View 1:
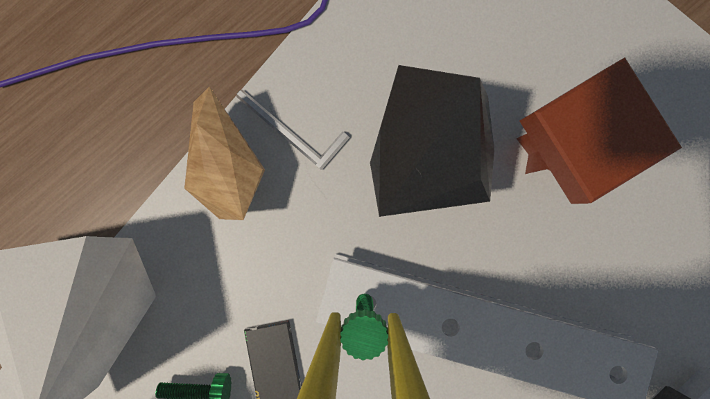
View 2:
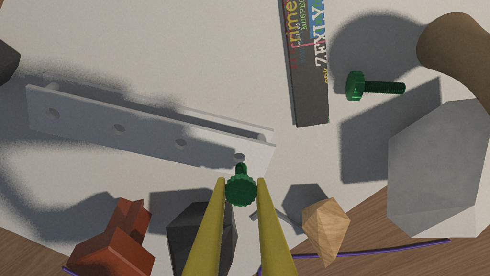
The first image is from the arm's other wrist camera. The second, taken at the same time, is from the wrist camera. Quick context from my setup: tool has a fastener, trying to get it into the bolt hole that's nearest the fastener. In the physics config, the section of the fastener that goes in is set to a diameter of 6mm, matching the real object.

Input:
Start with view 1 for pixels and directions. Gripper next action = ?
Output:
Swing the fastener's tail end 13 degrees up in the image, pivoting on its leading end. Move the fastener 1.1 mm right and 2.1 mm down in the image. Then push it straight in.
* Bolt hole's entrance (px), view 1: (367, 304)
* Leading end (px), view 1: (364, 301)
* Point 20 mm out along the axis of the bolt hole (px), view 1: (368, 316)
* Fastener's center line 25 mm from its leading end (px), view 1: (364, 336)
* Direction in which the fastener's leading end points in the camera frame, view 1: [0.02, -0.21, 0.98]
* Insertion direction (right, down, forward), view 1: [0.01, 0.03, 1.00]
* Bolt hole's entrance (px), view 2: (239, 157)
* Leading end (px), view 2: (241, 167)
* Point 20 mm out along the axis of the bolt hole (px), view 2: (238, 183)
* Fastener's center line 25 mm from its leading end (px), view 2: (240, 191)
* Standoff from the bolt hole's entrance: 5.2 mm
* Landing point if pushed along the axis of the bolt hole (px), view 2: (241, 161)
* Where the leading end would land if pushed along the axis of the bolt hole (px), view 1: (364, 298)

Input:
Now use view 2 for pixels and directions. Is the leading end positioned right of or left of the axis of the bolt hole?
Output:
Right
